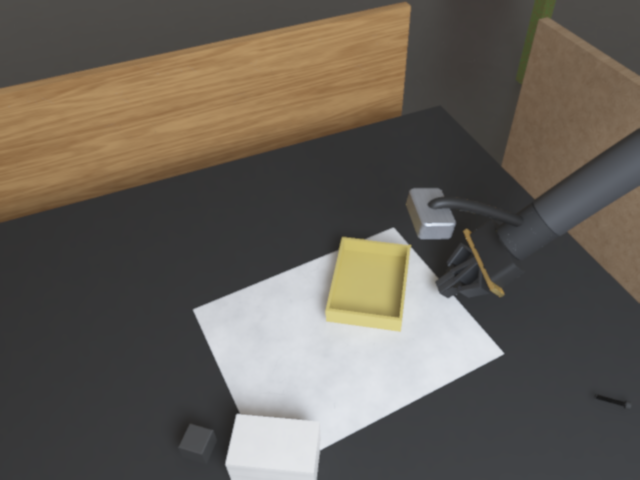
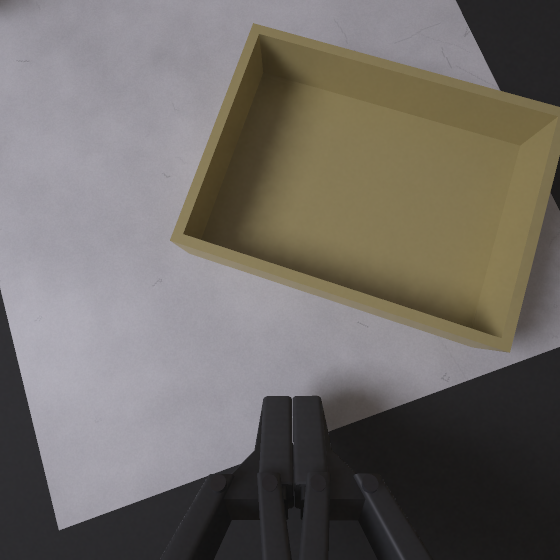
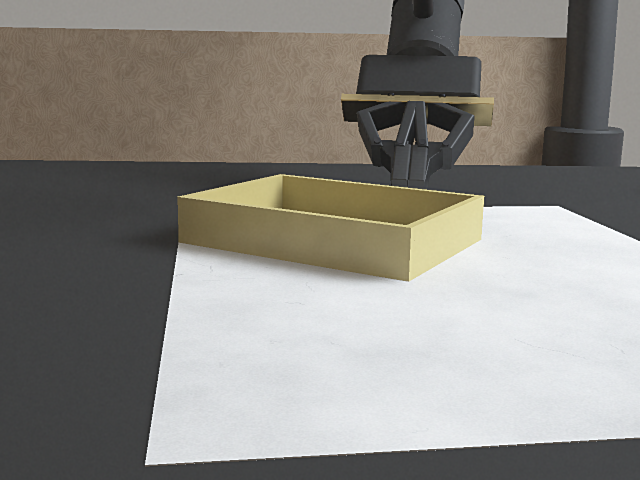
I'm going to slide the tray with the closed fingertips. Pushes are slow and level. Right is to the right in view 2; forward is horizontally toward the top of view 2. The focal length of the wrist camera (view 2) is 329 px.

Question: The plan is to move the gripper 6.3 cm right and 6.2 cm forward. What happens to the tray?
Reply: It slides, and turns counterclockwise by about 30° (seen from above).
